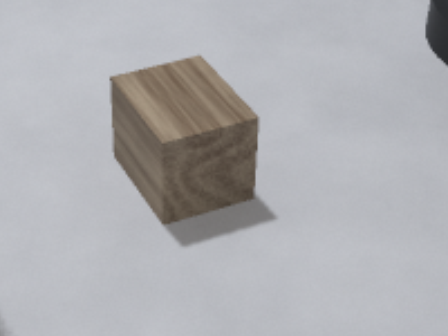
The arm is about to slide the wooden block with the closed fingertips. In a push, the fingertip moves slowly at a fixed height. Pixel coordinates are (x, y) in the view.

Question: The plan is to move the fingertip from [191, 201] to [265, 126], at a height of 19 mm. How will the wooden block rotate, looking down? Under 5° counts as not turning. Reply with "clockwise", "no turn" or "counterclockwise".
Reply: counterclockwise
